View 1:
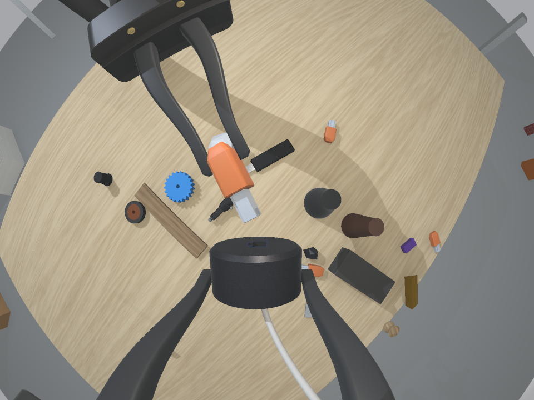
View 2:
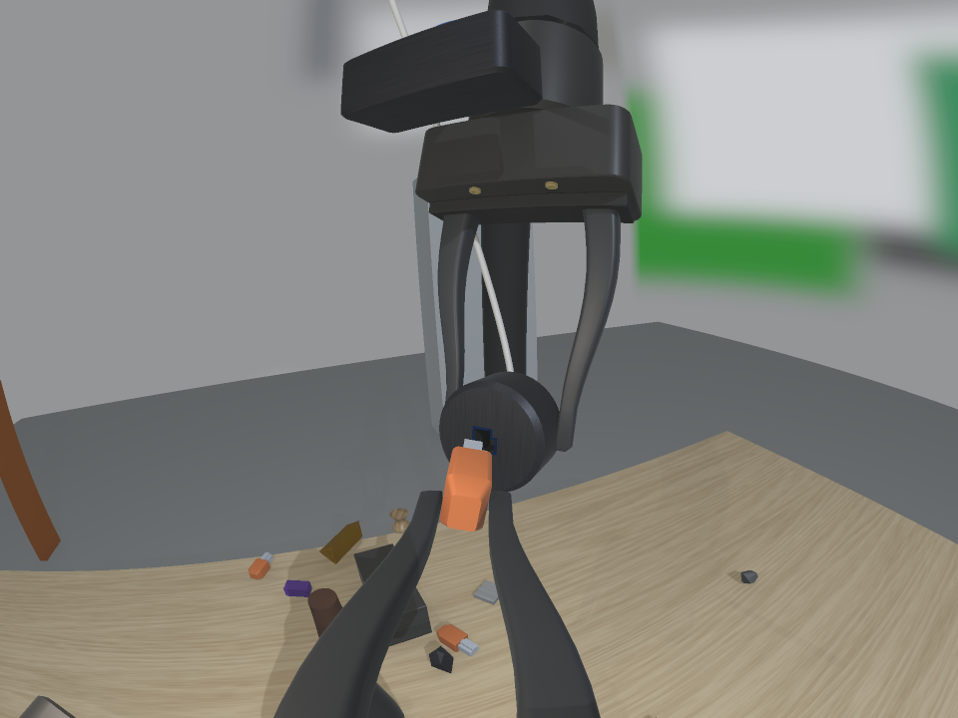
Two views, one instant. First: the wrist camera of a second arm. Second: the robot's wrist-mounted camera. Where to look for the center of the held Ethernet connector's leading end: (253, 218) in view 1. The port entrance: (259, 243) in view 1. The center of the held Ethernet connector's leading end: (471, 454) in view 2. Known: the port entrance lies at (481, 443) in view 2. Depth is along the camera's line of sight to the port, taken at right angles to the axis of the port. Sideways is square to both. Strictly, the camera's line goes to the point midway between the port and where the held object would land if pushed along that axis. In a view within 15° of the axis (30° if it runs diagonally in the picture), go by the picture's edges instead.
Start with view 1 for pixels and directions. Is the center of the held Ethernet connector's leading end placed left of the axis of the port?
Yes
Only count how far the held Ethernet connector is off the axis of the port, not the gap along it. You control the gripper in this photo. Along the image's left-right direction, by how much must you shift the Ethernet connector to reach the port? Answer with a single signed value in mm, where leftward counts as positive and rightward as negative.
-3 mm
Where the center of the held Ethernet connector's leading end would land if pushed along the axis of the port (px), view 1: (254, 244)
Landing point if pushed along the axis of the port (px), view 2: (487, 443)
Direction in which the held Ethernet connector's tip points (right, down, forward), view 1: [0.45, 0.89, 0.02]
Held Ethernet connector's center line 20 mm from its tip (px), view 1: (236, 183)
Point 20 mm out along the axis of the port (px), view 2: (456, 460)
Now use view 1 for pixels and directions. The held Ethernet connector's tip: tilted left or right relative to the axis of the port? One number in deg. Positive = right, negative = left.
26
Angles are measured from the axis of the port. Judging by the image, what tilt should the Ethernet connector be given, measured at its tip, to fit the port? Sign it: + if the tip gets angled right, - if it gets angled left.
-26°
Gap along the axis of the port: 14 mm
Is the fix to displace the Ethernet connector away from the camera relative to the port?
Yes
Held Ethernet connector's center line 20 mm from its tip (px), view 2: (468, 479)
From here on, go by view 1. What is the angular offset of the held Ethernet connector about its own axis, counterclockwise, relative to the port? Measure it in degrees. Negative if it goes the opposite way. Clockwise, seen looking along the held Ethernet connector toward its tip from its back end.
-9
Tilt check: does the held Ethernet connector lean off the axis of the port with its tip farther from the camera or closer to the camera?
Closer
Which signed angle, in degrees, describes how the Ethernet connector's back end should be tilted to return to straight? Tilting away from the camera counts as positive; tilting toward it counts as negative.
-4°
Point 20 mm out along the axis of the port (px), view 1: (258, 205)
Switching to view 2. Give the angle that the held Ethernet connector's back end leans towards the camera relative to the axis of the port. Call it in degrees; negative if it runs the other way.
19
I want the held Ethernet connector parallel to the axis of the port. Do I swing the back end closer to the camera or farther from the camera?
Farther
